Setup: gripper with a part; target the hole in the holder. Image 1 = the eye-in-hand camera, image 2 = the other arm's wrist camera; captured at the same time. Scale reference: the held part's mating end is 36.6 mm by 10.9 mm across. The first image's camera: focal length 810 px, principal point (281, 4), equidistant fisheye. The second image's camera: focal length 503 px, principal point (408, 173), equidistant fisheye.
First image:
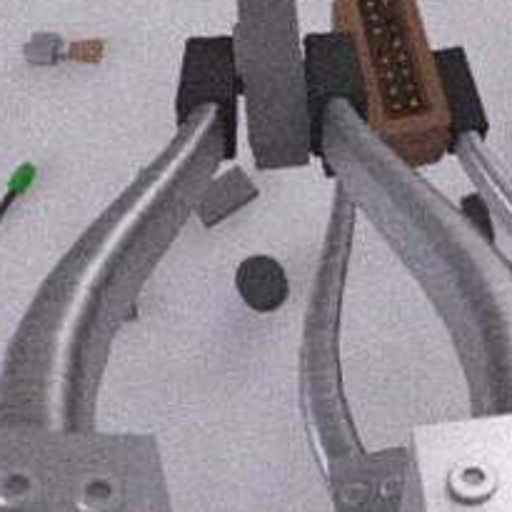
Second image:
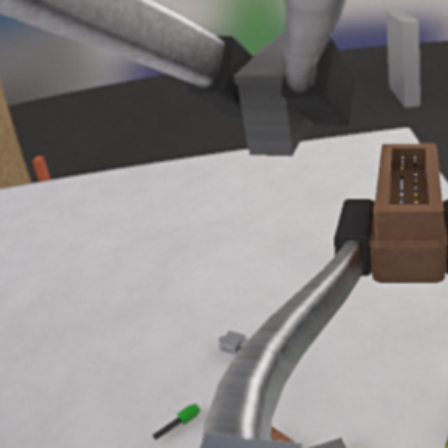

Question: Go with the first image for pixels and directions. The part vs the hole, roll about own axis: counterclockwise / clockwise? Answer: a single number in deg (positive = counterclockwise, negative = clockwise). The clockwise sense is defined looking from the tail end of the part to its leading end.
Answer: -4
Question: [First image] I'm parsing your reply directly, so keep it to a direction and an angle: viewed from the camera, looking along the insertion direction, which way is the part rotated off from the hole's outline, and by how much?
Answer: clockwise 4°
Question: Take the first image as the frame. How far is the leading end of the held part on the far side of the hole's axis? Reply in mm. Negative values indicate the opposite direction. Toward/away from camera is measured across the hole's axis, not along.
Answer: -22.2
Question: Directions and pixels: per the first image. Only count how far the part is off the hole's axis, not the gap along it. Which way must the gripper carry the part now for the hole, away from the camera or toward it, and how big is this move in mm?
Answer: Away from the camera, 22.2 mm.
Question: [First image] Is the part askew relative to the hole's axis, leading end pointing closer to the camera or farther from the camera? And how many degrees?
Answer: Farther, 3 degrees
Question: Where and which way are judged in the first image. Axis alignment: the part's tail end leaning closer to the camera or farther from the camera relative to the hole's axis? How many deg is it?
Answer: Closer, 3 degrees
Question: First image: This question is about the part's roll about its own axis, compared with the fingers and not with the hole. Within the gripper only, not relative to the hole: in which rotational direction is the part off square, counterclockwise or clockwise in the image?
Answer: Counterclockwise
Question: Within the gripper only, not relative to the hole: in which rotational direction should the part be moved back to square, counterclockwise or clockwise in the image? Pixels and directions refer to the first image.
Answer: Clockwise
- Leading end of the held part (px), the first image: (274, 85)
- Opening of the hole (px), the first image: (392, 48)
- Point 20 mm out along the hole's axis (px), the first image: (398, 7)
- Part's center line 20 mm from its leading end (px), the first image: (270, 45)
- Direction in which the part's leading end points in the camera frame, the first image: [0.03, 0.47, 0.88]
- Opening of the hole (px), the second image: (408, 173)
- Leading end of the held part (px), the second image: (292, 123)
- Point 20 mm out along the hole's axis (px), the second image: (408, 112)
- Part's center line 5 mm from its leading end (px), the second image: (290, 105)
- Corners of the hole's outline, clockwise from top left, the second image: (391, 147), (425, 147), (429, 204), (387, 204)
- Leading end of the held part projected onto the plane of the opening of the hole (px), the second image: (300, 198)
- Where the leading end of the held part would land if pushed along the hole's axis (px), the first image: (279, 127)
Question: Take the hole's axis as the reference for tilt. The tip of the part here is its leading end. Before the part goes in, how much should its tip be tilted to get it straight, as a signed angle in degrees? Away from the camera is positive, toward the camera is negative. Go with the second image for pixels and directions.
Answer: -3°
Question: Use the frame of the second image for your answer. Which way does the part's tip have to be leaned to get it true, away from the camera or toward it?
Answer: Toward
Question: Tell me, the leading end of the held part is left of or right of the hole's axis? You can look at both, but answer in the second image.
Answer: Left
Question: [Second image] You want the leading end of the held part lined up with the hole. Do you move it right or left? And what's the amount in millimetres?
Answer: Right, 32.4 mm
